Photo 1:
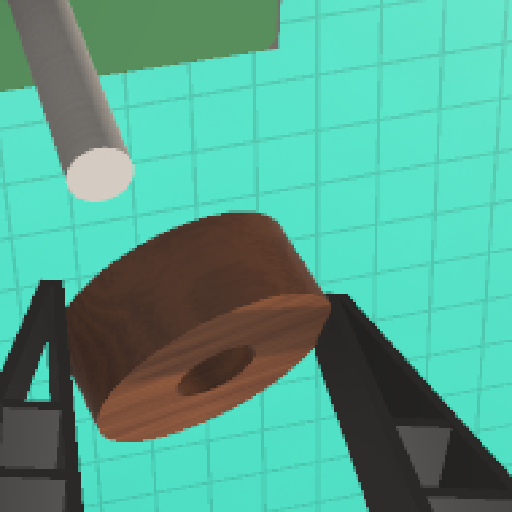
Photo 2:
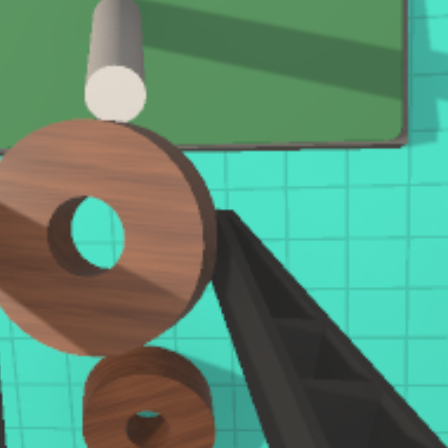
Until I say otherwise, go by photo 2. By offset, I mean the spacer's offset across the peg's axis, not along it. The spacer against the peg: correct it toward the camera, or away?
toward the camera

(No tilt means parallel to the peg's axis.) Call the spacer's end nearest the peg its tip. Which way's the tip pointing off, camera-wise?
Away from the camera.

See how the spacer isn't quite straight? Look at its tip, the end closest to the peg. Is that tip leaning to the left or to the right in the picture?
Right

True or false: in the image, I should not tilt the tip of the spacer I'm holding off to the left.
False

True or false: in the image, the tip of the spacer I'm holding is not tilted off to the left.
True
